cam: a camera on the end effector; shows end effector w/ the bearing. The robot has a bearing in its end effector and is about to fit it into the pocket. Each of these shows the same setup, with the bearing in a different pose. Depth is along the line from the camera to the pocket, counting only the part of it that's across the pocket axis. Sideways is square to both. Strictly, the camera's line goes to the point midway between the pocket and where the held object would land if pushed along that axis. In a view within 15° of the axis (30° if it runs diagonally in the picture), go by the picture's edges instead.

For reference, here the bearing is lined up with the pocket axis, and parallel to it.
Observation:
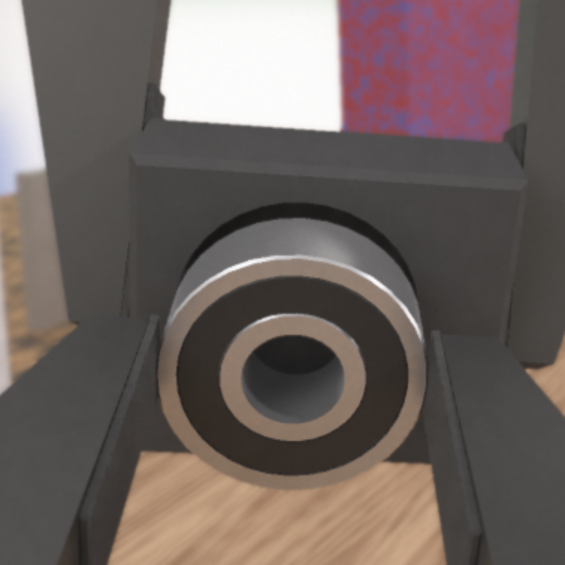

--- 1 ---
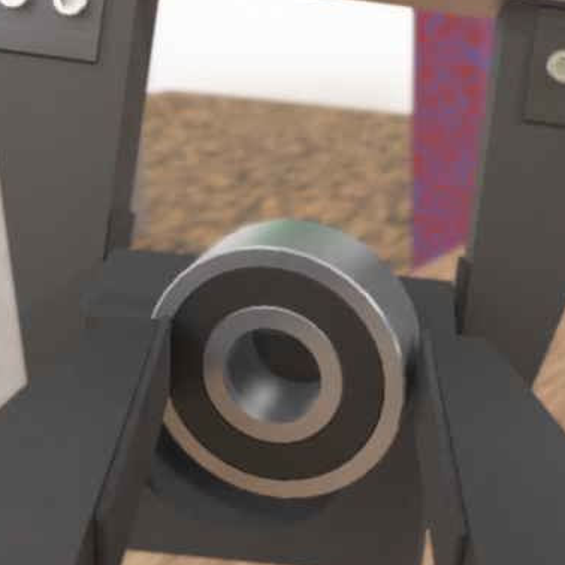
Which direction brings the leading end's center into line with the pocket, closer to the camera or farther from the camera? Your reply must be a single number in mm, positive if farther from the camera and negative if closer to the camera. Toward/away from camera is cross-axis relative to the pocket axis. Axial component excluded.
22.7

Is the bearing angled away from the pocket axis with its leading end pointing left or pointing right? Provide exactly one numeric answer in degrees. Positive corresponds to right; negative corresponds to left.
12

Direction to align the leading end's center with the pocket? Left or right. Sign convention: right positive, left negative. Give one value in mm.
-4.3

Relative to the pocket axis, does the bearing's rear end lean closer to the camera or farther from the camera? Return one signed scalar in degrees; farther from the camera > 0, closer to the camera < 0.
-9
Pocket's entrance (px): [238, 446]
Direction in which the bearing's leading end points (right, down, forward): [0.20, -0.24, 0.95]

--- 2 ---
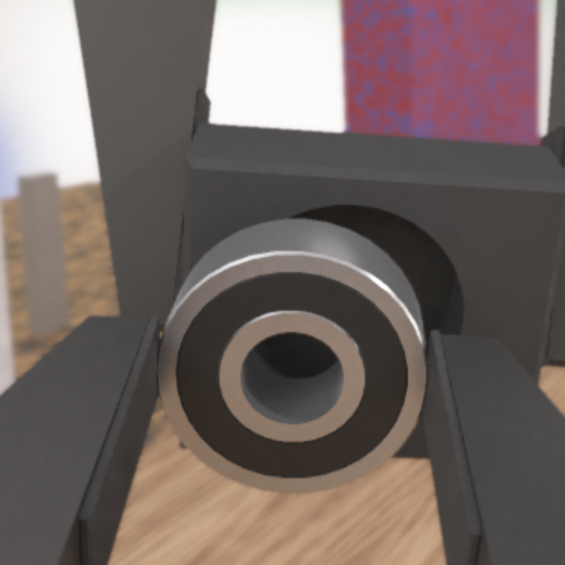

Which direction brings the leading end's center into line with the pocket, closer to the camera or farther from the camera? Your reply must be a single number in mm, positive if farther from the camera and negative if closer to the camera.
0.8

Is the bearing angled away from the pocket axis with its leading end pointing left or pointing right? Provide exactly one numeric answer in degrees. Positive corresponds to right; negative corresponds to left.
2

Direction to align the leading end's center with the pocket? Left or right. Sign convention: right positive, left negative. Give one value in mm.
6.1

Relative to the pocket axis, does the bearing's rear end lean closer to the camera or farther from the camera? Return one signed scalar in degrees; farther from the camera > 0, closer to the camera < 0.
-3
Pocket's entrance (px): [345, 314]
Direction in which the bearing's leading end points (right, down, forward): [-0.02, -0.30, 0.95]

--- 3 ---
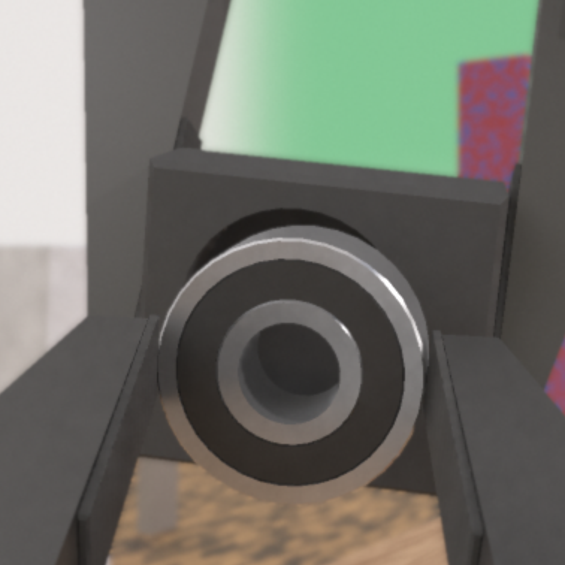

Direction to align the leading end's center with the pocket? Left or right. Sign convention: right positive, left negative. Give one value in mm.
-3.4

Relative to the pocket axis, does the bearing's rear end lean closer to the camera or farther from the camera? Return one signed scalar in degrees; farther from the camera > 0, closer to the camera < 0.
-2
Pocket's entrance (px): [290, 321]
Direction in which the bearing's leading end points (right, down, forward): [0.09, -0.08, 0.99]

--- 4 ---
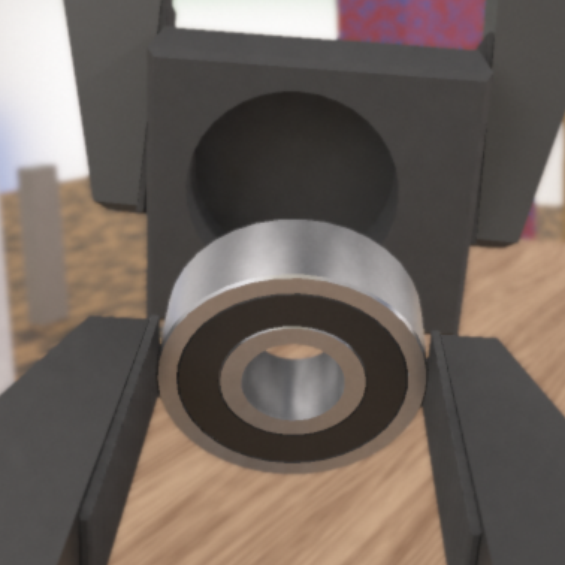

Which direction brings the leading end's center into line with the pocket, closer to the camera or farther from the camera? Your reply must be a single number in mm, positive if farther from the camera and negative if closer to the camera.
-6.4

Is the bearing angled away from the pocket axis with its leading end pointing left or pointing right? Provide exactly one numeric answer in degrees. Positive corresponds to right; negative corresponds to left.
-1

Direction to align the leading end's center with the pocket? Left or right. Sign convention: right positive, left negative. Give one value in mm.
-1.9

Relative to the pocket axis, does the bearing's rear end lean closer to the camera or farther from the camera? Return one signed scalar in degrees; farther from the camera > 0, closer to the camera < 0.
12
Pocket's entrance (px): [292, 193]
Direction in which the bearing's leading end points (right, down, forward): [-0.05, -0.53, 0.85]
